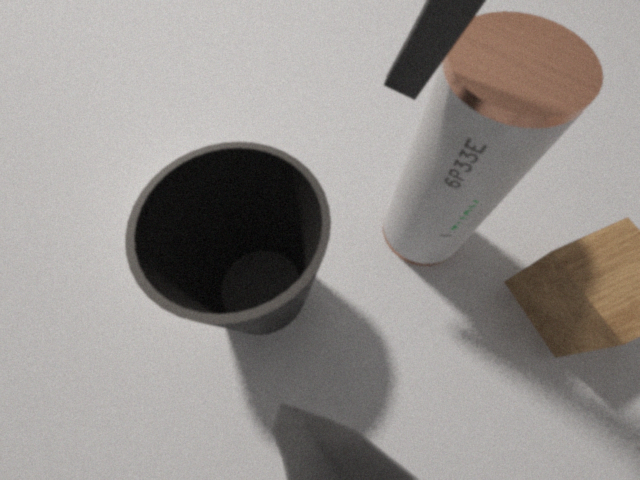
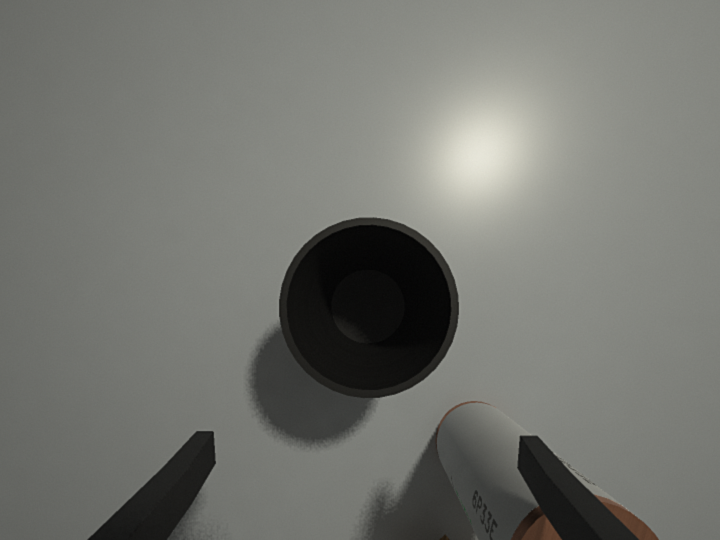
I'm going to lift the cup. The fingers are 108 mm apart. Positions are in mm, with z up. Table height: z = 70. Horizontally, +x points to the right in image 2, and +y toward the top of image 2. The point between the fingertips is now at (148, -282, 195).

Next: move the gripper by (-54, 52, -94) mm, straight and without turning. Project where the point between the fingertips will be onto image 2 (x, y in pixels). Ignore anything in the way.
(278, 304)

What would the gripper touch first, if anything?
The cup

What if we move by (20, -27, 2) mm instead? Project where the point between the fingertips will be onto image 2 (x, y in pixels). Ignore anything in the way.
(423, 536)

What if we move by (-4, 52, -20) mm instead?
(355, 304)

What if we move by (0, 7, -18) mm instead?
(365, 414)

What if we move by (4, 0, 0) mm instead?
(376, 450)
